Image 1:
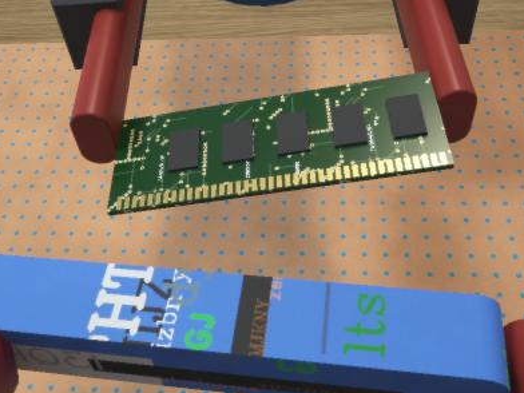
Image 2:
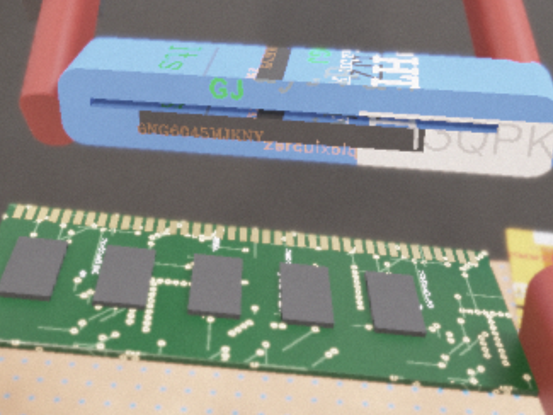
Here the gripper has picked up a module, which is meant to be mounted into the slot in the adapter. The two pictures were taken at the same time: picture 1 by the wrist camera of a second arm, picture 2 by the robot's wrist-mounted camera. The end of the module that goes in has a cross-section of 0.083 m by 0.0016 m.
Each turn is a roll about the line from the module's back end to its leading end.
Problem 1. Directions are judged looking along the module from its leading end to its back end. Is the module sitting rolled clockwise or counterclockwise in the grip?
Counterclockwise

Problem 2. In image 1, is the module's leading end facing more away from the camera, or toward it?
Toward
